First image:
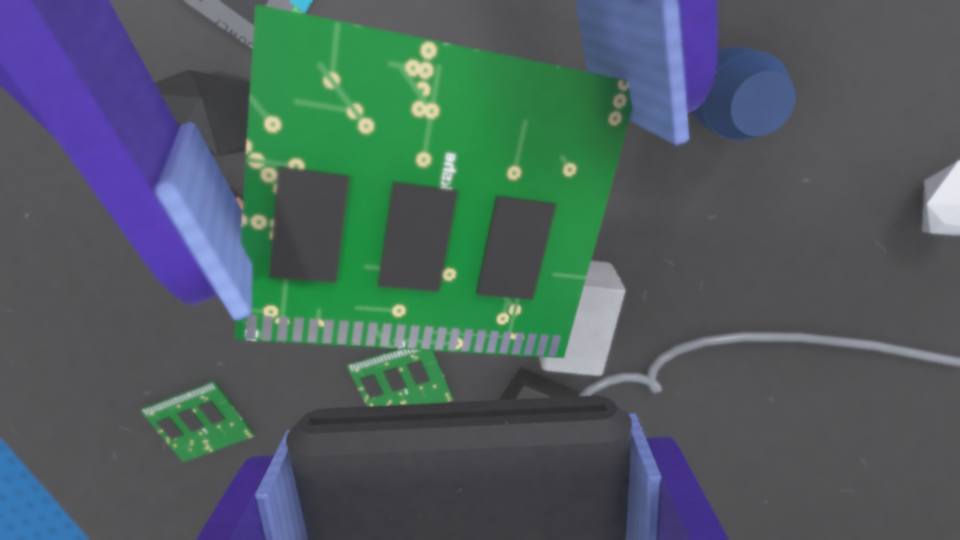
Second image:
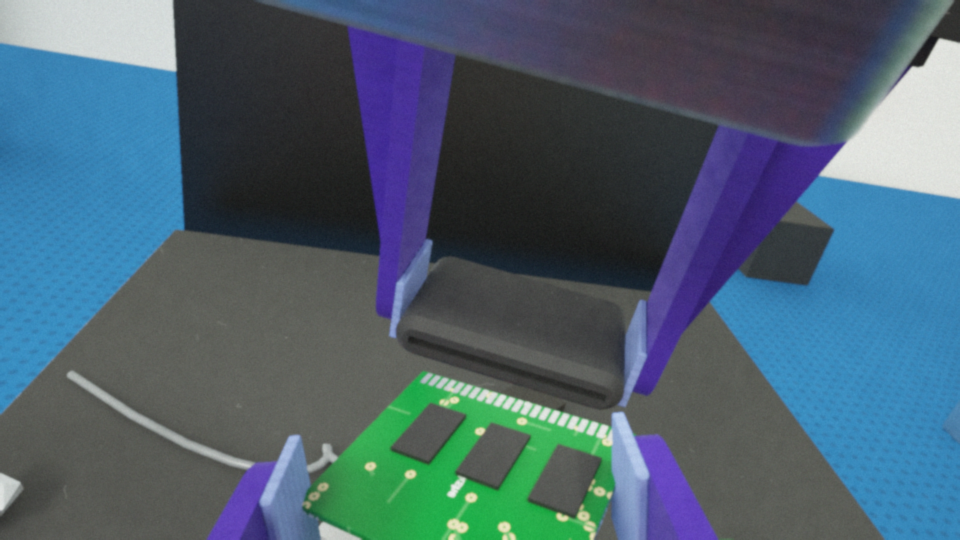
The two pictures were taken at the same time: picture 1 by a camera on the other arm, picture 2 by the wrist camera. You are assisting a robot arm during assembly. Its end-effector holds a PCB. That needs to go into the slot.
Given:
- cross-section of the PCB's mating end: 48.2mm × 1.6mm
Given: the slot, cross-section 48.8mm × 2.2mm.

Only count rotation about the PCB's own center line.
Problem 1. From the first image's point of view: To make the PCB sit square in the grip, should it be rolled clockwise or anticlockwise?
Anticlockwise
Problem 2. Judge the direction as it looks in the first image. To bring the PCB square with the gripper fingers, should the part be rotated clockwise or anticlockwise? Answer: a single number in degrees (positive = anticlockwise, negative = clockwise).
3
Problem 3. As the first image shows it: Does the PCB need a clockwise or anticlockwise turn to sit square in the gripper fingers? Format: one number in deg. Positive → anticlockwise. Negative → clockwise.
3
